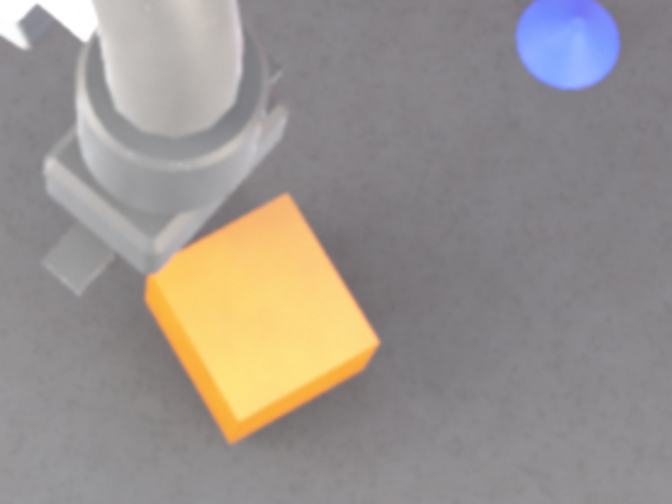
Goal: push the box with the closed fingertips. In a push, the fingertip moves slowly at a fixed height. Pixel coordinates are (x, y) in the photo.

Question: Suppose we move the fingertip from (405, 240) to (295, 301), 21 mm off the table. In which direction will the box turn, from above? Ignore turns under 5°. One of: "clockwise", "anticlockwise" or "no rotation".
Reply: no rotation
